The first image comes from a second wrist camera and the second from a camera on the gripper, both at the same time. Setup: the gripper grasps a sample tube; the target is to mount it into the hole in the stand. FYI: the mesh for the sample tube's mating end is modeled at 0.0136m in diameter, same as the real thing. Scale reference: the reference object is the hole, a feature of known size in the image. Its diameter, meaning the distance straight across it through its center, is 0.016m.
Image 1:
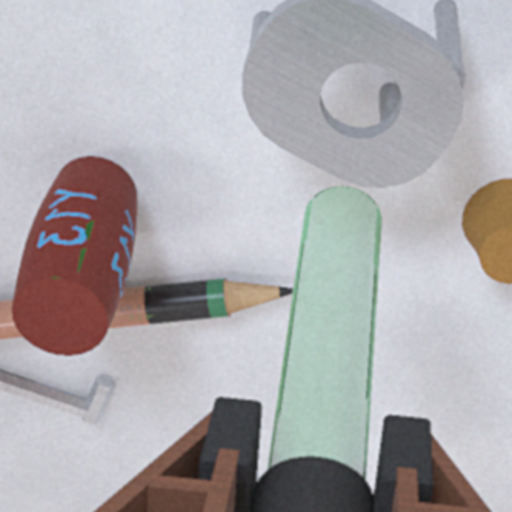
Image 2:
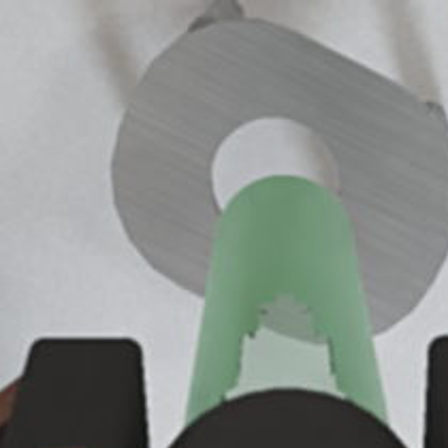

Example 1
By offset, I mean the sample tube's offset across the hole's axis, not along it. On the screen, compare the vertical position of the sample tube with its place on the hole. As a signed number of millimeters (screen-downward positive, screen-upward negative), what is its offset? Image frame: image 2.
-2 mm
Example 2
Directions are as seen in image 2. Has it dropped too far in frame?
No
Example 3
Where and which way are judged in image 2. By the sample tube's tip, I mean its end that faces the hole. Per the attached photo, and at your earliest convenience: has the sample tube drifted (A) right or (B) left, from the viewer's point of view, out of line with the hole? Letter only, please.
A
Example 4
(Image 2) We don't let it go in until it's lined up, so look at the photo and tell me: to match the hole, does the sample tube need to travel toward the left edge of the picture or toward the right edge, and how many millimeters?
Toward the left edge, 3 mm
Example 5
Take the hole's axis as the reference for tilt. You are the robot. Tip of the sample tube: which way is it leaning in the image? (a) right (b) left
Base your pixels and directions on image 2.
b
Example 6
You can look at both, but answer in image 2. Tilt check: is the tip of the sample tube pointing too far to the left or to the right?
left
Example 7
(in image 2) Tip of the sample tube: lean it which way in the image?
Right
